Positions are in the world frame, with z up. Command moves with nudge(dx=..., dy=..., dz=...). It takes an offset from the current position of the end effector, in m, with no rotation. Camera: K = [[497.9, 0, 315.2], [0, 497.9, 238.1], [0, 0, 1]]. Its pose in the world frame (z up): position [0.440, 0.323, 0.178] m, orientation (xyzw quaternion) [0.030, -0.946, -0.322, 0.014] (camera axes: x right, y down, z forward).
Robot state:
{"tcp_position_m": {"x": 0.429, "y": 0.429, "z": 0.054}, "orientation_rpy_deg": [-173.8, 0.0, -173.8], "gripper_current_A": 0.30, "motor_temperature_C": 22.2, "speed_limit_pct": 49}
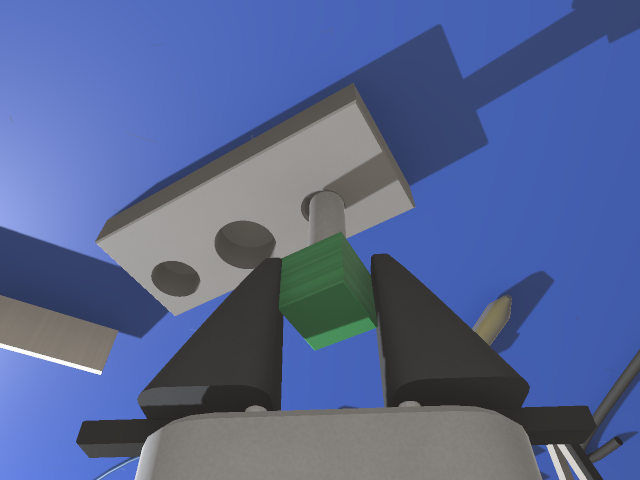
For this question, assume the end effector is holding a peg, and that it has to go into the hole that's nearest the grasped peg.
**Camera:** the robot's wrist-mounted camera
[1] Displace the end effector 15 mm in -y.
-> nudge(dx=0.000, dy=-0.015, dz=0.000)
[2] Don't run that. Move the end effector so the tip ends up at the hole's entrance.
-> nudge(dx=0.001, dy=0.003, dz=-0.001)
